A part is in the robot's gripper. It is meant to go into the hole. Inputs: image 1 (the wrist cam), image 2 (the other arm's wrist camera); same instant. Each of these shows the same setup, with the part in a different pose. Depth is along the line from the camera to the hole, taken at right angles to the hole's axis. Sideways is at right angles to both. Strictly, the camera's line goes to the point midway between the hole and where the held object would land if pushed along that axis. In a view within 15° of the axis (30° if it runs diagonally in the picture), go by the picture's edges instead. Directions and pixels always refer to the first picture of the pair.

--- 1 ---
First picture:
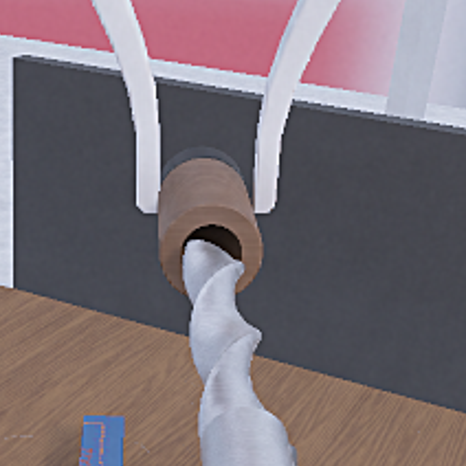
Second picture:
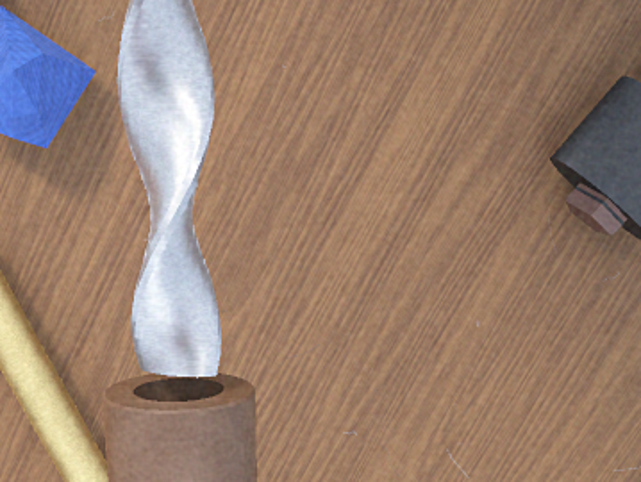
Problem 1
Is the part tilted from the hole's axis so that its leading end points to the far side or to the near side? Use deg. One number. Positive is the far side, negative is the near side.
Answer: 0
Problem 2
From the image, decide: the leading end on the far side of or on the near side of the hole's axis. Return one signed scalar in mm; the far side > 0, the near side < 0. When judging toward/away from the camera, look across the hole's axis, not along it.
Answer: 0.0
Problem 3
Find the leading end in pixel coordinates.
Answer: (212, 258)
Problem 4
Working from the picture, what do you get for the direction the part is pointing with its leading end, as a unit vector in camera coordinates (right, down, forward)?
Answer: [0.00, -0.52, 0.86]

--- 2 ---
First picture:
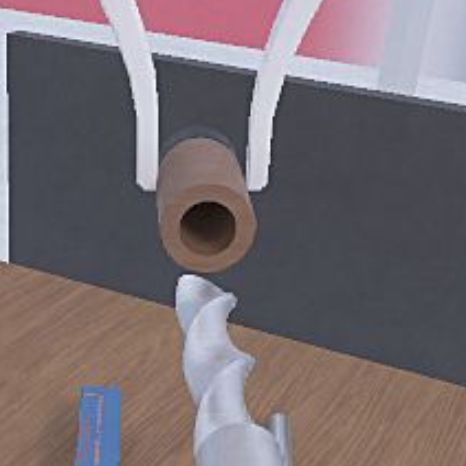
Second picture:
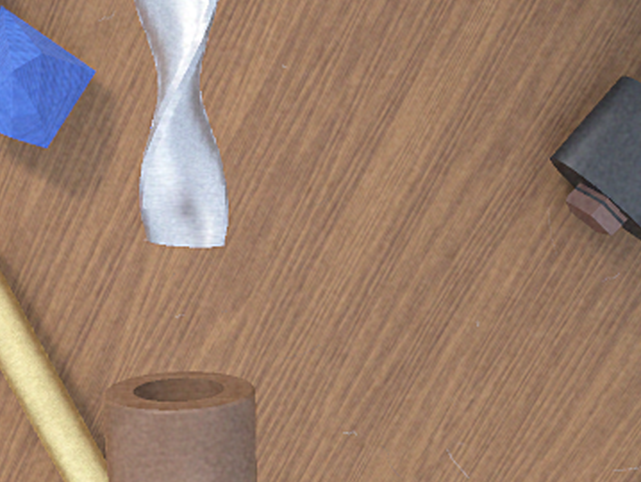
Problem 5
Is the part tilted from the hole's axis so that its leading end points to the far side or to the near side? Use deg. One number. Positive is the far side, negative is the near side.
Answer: 5
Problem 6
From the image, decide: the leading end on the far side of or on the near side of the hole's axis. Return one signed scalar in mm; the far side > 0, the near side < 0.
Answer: 6.4
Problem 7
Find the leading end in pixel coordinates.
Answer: (204, 293)
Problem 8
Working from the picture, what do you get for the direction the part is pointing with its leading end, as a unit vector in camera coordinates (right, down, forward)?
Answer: [-0.01, -0.46, 0.89]

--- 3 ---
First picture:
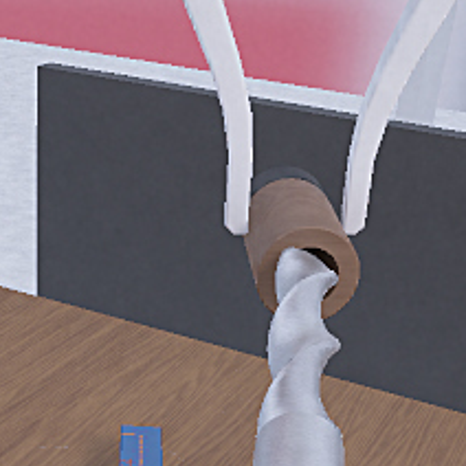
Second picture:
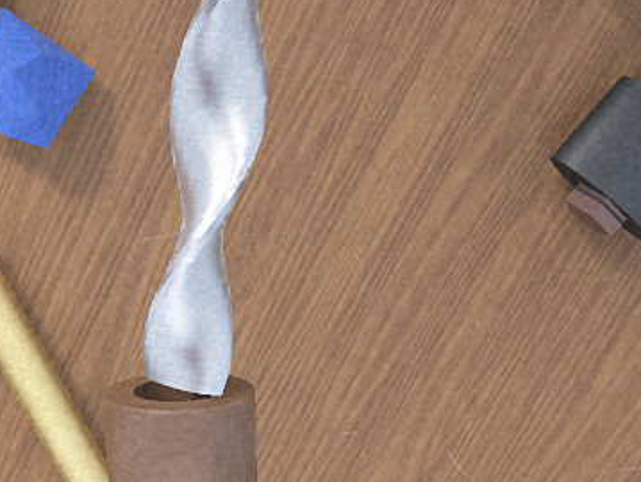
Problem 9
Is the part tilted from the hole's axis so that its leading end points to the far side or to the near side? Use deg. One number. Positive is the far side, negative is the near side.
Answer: 4
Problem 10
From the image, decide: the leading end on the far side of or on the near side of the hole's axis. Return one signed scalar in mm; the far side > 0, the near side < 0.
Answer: -2.6
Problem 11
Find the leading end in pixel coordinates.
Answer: (307, 267)
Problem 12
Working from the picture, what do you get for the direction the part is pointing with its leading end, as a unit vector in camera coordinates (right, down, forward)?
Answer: [0.16, -0.50, 0.85]

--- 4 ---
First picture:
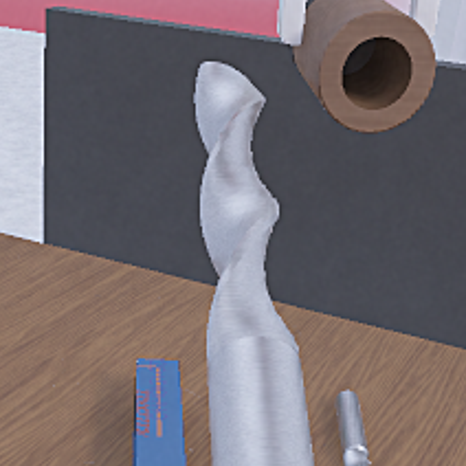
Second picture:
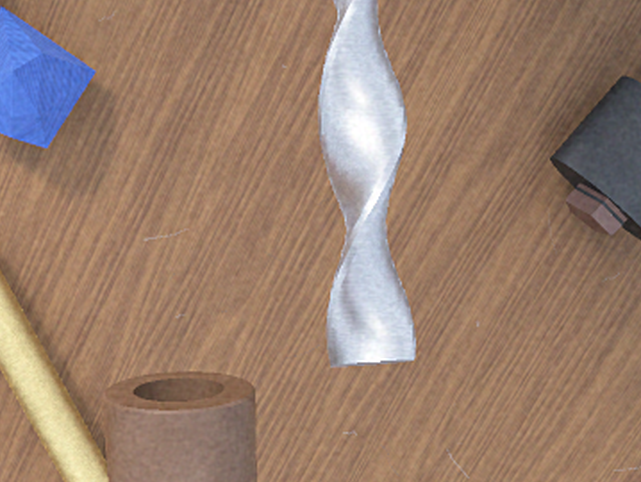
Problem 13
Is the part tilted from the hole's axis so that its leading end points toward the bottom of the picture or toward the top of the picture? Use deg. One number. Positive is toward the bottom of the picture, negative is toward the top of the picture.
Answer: -18
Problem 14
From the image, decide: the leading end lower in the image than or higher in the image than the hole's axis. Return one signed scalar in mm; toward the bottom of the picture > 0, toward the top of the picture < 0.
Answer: 1.1
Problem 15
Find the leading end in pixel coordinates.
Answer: (228, 82)
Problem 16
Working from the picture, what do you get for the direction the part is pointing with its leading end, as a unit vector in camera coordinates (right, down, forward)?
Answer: [0.01, -0.76, 0.65]

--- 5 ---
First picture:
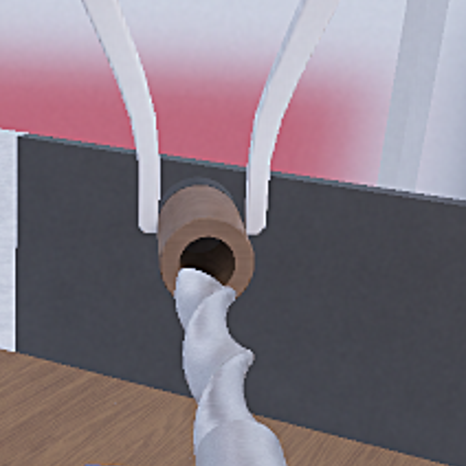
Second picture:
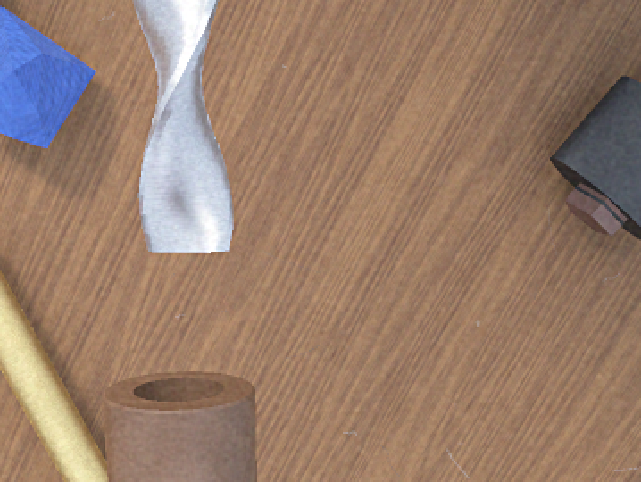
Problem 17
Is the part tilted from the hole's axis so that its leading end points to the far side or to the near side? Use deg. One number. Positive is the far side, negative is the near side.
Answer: -2
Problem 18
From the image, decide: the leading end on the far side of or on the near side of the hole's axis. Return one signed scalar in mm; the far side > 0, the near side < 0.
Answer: -1.3
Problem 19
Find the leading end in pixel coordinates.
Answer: (203, 287)
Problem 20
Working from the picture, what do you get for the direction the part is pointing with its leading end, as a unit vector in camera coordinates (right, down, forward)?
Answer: [-0.01, -0.47, 0.88]
